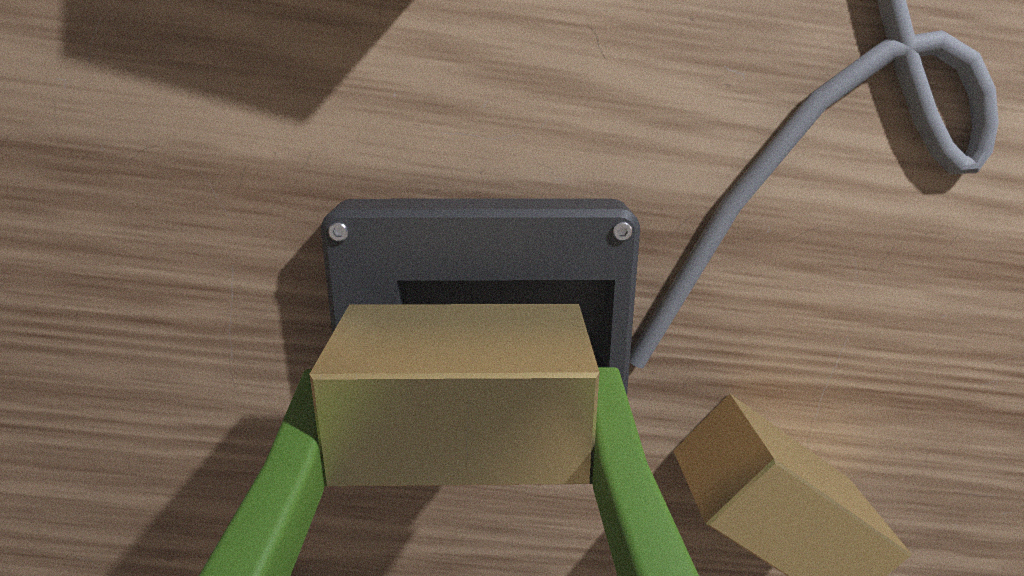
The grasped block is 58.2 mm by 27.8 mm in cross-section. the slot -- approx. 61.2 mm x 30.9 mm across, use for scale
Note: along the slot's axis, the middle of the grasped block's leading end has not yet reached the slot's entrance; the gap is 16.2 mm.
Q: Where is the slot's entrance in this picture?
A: [506, 330]
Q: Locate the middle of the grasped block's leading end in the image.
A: [465, 351]
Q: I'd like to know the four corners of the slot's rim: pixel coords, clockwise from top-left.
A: [396, 280], [615, 279], [608, 377], [403, 378]
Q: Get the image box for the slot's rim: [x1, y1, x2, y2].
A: [396, 279, 615, 378]
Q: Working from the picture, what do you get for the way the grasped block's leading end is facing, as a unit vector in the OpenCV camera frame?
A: [-0.02, -0.37, 0.93]
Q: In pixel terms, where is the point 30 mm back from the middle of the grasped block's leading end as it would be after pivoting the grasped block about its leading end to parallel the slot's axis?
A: [458, 413]
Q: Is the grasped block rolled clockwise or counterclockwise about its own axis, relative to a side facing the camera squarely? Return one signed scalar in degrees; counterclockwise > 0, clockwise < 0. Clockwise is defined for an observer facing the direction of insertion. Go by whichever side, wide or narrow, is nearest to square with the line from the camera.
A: 7
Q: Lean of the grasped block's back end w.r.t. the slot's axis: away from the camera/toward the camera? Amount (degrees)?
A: away, 1°
